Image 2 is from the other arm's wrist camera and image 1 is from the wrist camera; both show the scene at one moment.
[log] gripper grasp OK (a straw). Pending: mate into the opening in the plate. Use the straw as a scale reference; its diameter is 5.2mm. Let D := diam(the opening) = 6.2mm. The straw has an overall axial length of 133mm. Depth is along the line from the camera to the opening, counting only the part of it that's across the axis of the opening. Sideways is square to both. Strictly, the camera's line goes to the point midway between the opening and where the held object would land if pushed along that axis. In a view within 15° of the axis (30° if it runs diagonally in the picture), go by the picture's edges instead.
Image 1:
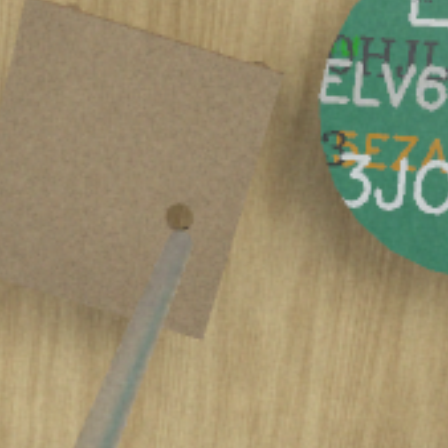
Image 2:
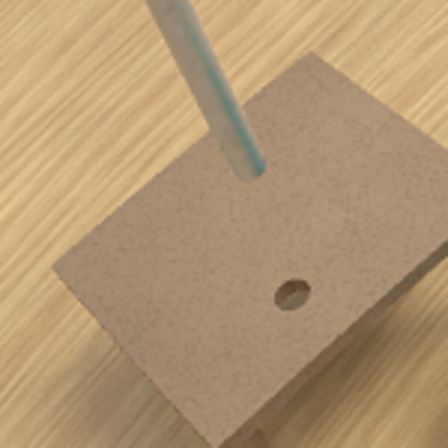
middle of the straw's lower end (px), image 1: [179, 243]
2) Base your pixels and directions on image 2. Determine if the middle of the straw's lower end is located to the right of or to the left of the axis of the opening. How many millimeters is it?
3.8 mm right
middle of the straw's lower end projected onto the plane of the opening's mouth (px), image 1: [195, 207]
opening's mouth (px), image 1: [179, 217]
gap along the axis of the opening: 29.7 mm
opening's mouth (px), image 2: [292, 294]
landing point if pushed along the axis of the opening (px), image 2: [317, 290]
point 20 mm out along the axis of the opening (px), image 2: [247, 215]
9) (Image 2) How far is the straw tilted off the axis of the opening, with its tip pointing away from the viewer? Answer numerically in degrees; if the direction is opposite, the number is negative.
0
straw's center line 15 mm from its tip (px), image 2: [213, 94]
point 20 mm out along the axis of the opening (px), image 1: [167, 241]
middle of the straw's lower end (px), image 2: [251, 167]
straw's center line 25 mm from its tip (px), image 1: [164, 281]
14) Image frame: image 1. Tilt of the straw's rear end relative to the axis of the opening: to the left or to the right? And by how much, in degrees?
0°
